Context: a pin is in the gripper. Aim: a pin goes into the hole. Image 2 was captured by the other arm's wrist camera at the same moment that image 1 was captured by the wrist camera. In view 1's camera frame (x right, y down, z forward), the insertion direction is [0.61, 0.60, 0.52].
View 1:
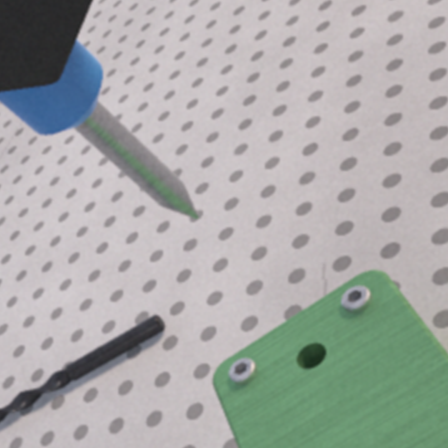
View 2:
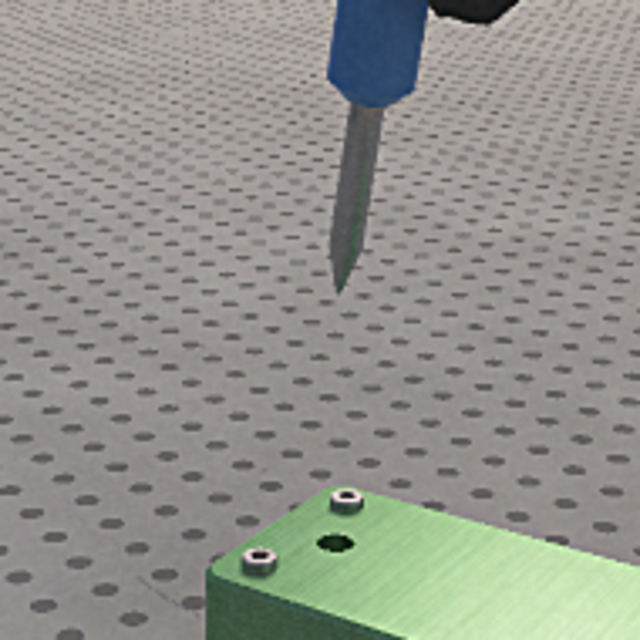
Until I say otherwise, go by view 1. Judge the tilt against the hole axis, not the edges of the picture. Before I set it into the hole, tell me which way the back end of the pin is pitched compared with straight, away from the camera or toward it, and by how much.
Toward the camera by 11°
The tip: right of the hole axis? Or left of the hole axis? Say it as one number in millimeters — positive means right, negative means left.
0.0
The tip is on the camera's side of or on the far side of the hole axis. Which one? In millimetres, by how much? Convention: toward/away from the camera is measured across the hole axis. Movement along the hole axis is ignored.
0.1 mm to the camera's side
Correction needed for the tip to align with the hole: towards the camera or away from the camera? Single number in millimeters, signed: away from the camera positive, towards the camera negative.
0.1
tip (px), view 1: (196, 217)
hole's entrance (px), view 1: (311, 356)
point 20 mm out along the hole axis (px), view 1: (240, 270)
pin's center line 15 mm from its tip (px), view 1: (127, 152)
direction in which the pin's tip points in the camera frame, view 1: [0.63, 0.44, 0.64]
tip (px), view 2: (338, 293)
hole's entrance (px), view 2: (335, 543)
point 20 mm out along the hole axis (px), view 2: (337, 382)
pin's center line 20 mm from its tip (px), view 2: (362, 133)
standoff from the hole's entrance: 30.9 mm
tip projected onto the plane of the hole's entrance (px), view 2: (336, 543)
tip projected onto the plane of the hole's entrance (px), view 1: (311, 356)
